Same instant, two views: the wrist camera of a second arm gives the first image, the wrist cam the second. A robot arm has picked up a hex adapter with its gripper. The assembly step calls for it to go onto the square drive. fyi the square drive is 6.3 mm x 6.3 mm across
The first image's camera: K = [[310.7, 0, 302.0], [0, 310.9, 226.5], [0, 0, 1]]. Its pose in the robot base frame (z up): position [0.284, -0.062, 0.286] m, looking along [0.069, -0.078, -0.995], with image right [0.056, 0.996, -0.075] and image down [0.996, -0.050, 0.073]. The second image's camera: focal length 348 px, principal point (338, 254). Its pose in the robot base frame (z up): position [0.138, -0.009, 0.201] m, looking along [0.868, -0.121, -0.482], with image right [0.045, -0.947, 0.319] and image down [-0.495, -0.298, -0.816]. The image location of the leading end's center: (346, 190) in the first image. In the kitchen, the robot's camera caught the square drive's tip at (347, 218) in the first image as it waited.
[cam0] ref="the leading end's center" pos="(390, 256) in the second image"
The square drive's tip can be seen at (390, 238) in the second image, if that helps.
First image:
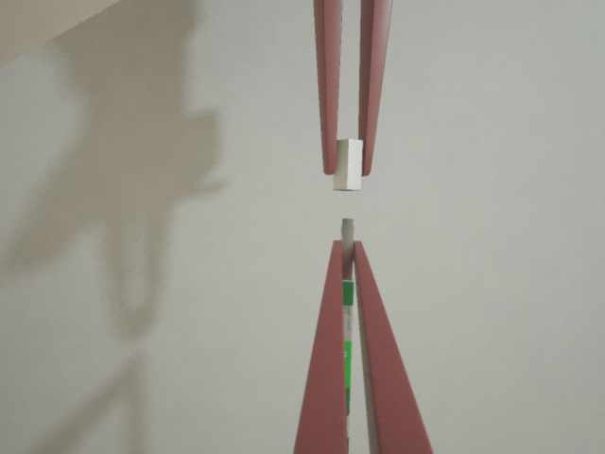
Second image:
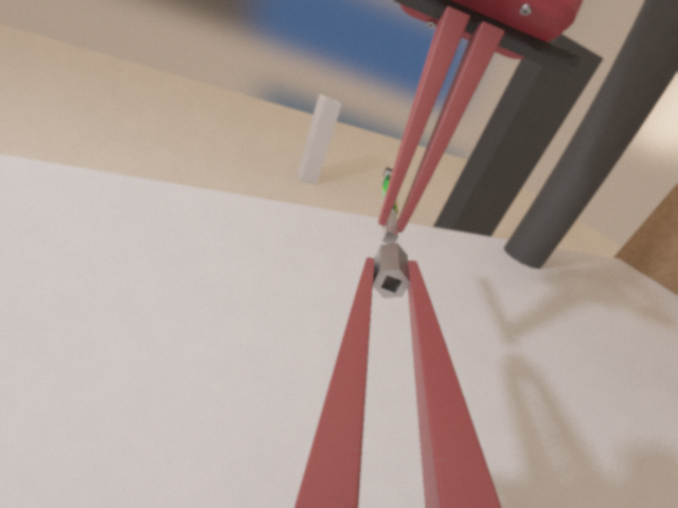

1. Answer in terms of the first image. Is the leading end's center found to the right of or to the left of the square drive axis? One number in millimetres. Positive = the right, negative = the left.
-1.2
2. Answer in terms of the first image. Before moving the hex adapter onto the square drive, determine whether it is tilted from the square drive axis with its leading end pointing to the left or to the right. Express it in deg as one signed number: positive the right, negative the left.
0
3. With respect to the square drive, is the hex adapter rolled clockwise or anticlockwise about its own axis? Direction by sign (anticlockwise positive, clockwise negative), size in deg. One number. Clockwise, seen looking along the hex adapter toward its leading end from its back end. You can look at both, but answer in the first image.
0
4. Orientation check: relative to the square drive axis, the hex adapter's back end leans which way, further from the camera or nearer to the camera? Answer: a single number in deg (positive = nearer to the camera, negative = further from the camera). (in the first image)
0
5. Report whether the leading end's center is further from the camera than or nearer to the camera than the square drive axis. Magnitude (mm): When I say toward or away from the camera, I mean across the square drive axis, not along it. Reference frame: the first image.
2.1 mm further
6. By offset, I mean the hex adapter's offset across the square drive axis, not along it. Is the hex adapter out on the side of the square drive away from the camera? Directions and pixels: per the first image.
Yes
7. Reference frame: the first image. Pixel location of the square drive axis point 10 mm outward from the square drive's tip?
(348, 197)
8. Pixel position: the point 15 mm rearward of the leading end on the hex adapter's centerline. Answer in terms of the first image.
(347, 159)
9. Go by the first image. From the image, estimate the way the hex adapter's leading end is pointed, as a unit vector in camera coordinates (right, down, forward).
[-0.02, 1.00, 0.07]
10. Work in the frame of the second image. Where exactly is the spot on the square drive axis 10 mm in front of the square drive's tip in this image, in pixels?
(390, 248)
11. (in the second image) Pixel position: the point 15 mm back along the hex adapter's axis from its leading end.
(391, 273)
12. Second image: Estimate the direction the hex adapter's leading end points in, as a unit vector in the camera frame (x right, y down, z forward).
[0.12, -0.47, 0.87]
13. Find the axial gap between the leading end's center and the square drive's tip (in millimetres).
13.6
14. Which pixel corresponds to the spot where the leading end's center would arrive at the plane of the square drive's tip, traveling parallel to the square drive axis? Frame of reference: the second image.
(390, 243)
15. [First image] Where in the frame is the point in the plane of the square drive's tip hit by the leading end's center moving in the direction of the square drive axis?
(345, 218)
